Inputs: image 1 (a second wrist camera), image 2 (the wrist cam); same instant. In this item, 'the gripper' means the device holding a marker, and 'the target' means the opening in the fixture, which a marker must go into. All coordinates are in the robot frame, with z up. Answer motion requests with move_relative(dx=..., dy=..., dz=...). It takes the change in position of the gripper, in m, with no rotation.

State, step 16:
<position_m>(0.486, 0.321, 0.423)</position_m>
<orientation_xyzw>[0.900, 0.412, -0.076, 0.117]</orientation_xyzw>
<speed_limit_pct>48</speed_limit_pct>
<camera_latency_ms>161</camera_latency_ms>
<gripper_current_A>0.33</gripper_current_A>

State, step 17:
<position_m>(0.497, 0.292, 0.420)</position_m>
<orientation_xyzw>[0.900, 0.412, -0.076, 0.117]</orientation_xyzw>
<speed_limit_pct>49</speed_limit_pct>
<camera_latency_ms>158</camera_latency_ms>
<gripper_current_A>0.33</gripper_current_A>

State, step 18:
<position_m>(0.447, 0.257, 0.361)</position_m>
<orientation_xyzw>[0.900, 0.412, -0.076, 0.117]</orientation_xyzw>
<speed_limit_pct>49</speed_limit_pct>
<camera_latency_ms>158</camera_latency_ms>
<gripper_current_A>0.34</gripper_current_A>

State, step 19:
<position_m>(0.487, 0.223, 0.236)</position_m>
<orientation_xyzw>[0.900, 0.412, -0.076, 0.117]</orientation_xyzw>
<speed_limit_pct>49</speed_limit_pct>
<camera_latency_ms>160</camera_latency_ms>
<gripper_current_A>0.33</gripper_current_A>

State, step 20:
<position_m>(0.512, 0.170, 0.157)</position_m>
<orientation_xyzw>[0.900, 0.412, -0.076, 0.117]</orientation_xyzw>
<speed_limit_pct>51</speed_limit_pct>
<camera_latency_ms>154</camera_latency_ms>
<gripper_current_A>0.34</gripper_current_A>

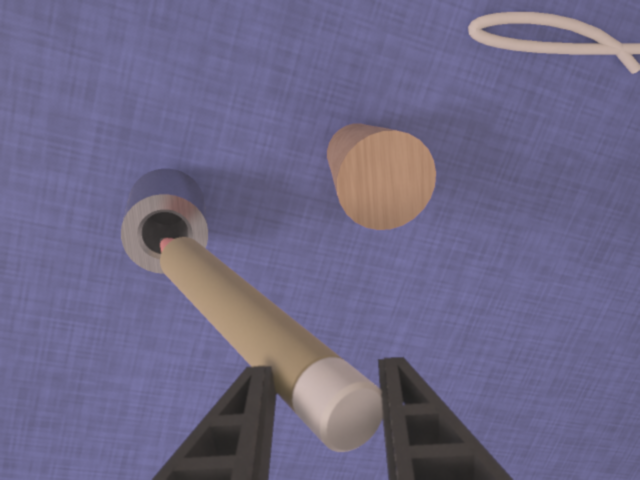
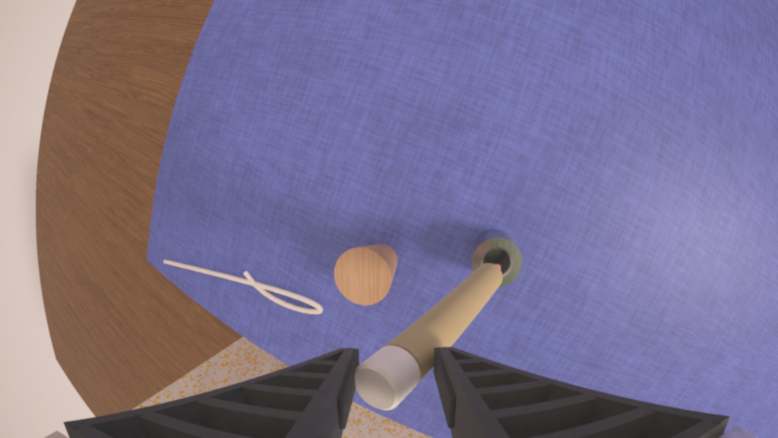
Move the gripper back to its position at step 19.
move_relative(dx=-0.025, dy=0.053, dz=0.079)
